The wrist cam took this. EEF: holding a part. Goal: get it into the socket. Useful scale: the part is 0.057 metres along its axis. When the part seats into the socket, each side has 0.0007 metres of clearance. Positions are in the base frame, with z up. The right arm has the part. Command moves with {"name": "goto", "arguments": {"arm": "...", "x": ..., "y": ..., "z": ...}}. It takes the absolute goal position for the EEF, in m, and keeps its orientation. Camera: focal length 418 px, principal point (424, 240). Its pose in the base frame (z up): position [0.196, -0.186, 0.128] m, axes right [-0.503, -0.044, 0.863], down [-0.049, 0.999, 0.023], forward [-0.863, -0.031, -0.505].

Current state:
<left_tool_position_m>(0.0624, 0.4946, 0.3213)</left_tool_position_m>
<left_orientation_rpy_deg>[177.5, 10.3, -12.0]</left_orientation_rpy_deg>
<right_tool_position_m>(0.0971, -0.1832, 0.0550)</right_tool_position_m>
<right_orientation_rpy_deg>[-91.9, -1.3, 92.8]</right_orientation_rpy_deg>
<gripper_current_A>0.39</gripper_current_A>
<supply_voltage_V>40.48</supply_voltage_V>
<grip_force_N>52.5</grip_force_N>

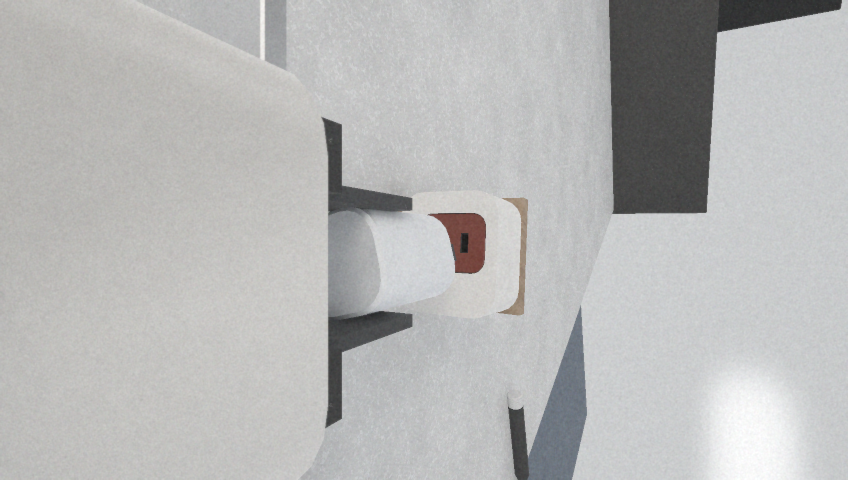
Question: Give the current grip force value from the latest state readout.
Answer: 52.5 N
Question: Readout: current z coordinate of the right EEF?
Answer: 0.0550
